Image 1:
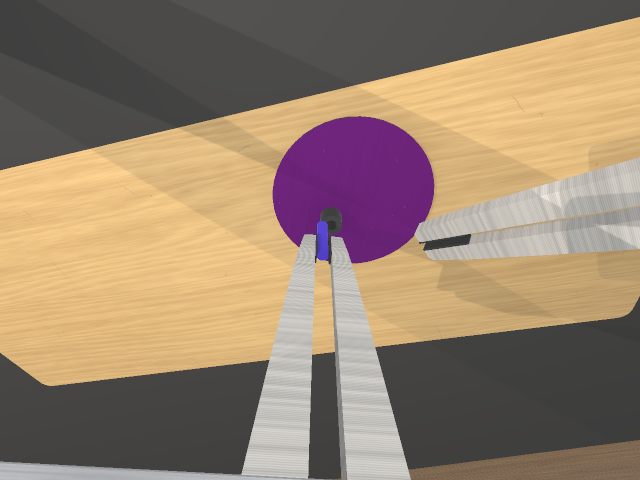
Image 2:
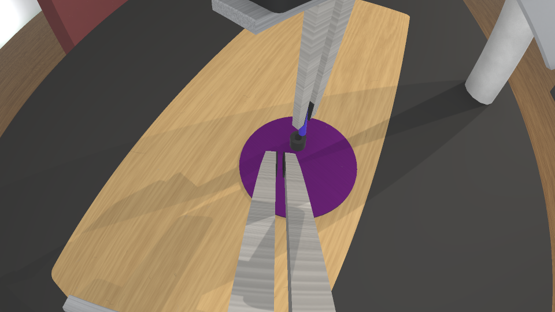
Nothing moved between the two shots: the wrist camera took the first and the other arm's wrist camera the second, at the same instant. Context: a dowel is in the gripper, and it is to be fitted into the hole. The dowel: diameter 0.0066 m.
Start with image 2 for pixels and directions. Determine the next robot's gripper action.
Shift the dowel 3.2 mm left and 4.7 mm toward the camera. Then slide it straight in.
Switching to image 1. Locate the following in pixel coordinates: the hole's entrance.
(331, 225)
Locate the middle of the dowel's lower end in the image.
(322, 225)
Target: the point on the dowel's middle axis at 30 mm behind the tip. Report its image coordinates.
(322, 253)
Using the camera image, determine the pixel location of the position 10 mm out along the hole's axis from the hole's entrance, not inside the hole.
(331, 233)
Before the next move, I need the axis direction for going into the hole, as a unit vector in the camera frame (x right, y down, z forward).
[0.01, -0.56, 0.83]
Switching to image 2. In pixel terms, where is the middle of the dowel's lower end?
(302, 132)
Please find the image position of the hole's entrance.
(298, 137)
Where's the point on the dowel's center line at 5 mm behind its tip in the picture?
(302, 129)
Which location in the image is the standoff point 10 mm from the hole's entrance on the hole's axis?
(298, 130)
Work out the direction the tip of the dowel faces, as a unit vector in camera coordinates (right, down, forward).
[0.03, 0.53, 0.85]
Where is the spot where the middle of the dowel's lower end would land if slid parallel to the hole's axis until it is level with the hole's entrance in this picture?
(302, 133)
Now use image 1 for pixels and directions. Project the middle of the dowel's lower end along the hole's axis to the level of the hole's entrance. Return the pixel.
(322, 224)
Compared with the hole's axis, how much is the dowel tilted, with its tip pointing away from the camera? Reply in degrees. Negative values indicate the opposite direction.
0
